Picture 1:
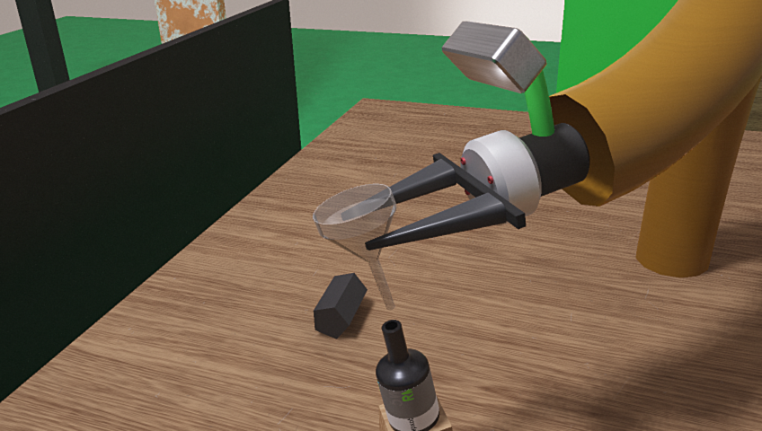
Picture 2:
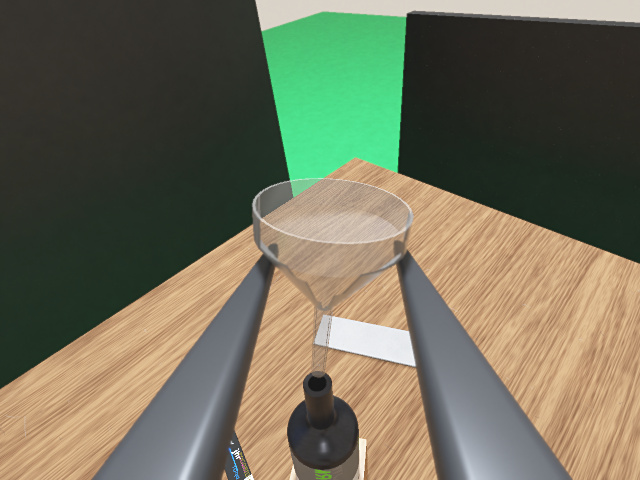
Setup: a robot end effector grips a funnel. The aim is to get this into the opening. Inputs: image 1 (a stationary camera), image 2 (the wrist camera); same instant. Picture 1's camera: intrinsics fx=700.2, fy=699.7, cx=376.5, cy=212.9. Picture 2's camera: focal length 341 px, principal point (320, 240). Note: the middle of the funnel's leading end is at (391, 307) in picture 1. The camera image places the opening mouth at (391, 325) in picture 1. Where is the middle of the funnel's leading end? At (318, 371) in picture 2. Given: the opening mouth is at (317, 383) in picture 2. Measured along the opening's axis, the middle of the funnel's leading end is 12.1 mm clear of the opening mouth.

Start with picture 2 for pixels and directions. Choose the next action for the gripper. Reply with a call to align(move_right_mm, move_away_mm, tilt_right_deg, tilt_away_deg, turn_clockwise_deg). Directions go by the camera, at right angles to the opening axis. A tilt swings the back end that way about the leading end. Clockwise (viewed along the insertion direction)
align(-0.9, 3.3, -8, -3, 0)
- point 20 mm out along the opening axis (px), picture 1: (384, 300)
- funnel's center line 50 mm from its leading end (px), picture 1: (365, 239)
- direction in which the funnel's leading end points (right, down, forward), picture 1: [0.31, 0.87, 0.39]
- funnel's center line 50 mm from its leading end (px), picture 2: (327, 271)
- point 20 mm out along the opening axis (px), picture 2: (313, 352)
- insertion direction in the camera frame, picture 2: [0.07, 0.84, 0.54]
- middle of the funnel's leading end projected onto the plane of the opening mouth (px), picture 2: (320, 389)
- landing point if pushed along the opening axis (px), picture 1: (394, 322)
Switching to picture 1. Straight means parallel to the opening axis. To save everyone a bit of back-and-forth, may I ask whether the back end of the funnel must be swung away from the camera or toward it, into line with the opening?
Toward
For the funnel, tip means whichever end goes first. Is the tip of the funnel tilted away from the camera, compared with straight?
No
